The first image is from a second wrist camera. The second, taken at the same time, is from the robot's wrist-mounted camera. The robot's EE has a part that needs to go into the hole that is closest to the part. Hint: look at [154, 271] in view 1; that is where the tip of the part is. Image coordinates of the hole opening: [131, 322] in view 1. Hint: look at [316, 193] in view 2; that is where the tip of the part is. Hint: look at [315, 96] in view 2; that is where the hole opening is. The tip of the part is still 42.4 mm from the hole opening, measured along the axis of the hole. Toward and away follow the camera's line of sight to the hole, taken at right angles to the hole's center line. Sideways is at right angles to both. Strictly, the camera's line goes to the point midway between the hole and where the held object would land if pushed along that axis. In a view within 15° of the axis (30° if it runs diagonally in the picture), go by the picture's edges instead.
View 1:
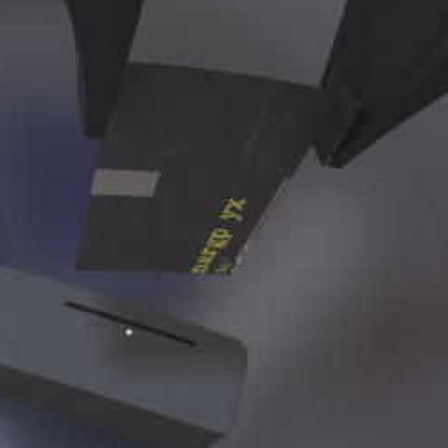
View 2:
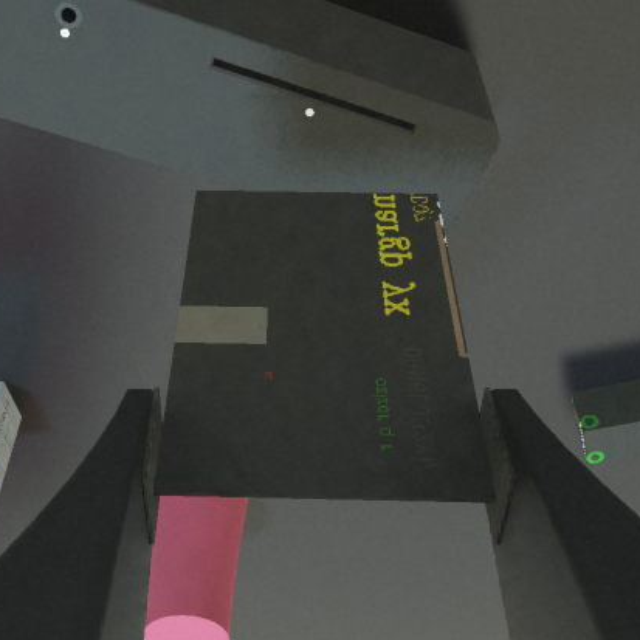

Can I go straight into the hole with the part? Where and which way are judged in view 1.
Not yet. Turn the part 19 deg clockwise, as seen from its tail end. Move the part 1.3 mm further from the camera. Then slide it straight in.

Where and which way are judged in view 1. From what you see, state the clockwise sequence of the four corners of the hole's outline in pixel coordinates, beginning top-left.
[67, 300], [195, 341], [194, 345], [65, 305]

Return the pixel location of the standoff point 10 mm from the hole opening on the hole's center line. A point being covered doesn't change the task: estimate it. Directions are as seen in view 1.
[136, 311]

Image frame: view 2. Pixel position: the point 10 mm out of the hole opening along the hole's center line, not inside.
[316, 116]

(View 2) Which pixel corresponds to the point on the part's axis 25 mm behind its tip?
[318, 261]

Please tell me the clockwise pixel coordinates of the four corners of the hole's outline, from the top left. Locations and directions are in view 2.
[215, 59], [414, 125], [410, 131], [213, 67]

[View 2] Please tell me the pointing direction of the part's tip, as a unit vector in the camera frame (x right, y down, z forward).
[0.03, -0.70, 0.71]

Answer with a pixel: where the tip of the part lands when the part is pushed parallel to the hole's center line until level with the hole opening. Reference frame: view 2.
[314, 101]

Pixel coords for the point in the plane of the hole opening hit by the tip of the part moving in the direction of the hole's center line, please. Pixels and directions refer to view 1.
[130, 325]

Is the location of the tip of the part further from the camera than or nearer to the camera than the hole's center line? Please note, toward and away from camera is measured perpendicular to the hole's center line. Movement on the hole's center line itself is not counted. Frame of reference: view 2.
Further
